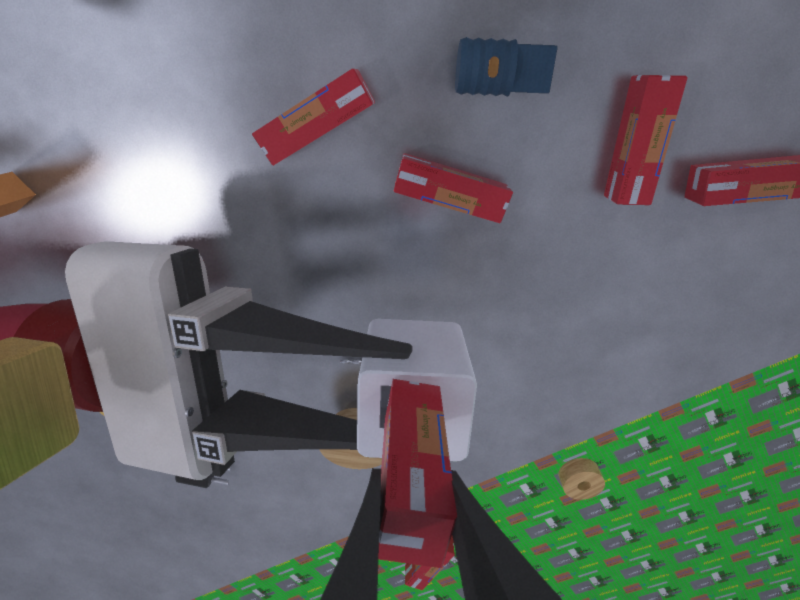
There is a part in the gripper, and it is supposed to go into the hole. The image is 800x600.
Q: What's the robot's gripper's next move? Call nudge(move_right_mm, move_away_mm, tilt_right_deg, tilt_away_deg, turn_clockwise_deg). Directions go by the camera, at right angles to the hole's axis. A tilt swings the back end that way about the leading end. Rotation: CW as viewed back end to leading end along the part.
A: nudge(-3.0, 3.6, 0, 0, -7)

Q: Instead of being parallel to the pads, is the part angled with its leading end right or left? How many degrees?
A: 2 degrees right

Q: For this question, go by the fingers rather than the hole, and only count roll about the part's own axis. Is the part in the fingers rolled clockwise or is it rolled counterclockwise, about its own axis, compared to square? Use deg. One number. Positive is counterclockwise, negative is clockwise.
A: -7

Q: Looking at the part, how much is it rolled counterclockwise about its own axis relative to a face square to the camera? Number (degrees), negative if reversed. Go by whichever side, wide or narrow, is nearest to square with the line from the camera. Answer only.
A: -11

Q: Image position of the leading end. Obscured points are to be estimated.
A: (412, 401)

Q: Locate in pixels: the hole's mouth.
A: (405, 408)

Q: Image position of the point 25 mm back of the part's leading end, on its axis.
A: (412, 439)

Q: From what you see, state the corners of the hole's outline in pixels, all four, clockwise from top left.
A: (380, 385), (432, 387), (428, 430), (379, 428)

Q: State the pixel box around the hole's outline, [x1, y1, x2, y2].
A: [379, 385, 432, 430]

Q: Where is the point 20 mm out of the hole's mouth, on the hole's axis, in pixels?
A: (404, 438)

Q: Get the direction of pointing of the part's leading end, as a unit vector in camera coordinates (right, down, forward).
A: [0.02, -0.35, 0.94]

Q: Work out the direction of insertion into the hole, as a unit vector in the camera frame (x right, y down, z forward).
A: [0.02, -0.35, 0.94]

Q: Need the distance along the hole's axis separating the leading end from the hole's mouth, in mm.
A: 0.1

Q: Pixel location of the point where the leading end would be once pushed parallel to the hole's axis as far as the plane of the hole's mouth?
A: (412, 401)

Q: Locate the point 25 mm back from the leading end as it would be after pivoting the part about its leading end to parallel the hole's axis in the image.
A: (412, 439)
